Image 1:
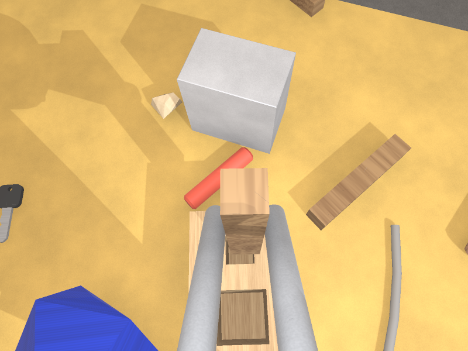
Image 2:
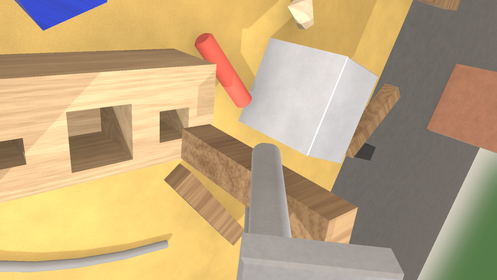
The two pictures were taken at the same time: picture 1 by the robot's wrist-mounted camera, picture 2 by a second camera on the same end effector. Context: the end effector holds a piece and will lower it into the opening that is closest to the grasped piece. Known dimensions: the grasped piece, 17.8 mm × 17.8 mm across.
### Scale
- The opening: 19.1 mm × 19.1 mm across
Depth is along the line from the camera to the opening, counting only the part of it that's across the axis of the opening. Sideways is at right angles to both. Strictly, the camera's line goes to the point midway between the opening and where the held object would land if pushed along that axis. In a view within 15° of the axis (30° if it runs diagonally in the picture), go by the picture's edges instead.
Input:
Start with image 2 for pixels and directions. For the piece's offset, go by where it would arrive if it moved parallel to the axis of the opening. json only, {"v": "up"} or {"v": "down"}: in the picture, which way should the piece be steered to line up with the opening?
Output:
{"v": "up"}

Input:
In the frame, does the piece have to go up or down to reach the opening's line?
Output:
It has to go up in the frame.

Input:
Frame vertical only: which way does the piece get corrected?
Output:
Toward the top

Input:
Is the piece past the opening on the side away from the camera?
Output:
Yes

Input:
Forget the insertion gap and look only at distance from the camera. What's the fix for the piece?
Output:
Move it toward the camera.
